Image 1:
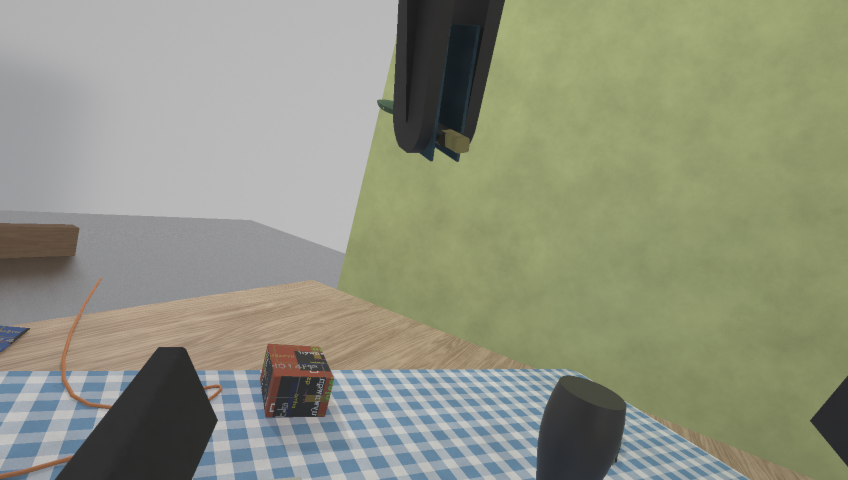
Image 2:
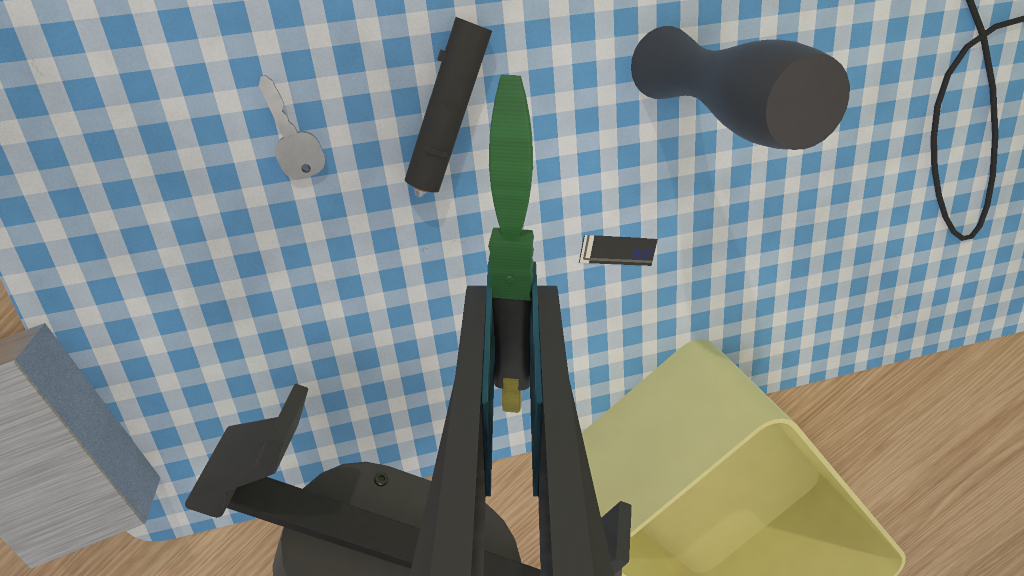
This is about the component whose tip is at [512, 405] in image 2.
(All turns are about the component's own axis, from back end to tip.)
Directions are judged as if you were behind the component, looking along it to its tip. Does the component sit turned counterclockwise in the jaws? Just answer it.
no

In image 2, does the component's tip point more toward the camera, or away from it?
away
